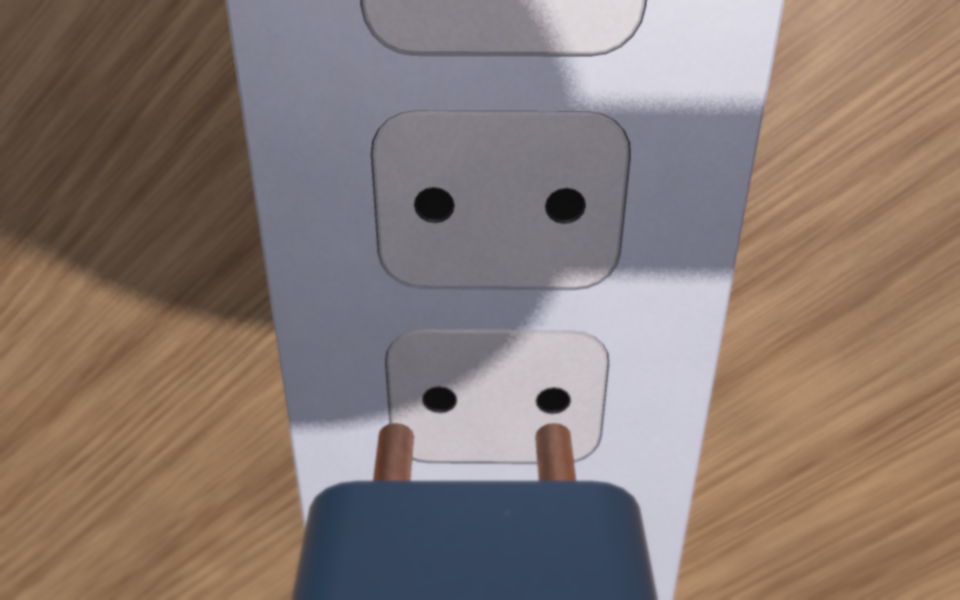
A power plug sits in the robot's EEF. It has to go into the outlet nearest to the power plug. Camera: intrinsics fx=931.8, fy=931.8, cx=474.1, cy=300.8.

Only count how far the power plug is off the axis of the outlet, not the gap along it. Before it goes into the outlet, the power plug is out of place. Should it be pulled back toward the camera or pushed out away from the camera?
Pulled back

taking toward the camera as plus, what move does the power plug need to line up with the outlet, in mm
+12 mm

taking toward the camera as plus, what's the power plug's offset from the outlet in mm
-12 mm

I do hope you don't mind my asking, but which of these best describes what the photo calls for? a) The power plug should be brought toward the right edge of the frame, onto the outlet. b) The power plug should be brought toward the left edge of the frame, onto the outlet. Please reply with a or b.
a

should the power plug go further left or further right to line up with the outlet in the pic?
further right

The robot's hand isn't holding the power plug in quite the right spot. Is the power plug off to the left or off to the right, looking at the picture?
It's off to the left.
